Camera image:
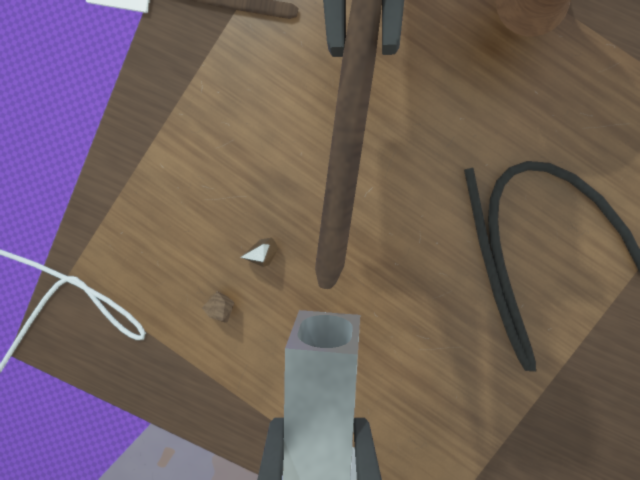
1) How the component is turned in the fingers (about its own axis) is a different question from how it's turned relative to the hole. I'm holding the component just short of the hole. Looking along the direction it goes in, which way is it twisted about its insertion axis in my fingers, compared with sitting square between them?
Clockwise
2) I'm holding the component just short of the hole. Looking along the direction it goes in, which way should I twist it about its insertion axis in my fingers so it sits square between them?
Counterclockwise
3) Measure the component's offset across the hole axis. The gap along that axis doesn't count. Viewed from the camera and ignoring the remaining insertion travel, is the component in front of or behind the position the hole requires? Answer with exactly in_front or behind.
behind
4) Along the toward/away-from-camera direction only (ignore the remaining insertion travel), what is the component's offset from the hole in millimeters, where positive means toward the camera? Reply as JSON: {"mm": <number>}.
{"mm": -5}
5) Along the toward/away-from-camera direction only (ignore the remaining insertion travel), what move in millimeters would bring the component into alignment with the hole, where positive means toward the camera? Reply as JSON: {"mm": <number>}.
{"mm": 5}
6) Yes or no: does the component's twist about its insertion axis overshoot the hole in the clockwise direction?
Yes
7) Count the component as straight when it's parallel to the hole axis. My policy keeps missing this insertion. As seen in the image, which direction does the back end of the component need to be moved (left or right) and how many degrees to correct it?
Left, 5 degrees
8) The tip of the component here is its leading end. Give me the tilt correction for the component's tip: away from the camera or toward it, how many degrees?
Toward the camera, 2°
